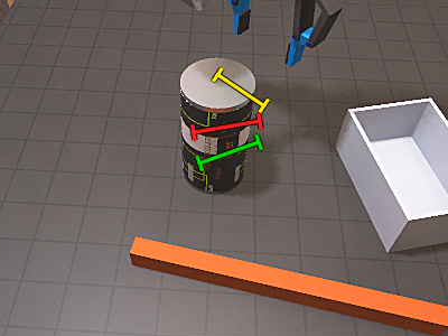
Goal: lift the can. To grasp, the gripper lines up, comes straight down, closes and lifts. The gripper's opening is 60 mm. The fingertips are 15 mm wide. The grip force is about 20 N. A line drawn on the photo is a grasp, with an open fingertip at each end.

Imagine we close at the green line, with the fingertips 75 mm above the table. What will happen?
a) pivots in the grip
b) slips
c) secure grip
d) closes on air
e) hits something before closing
b
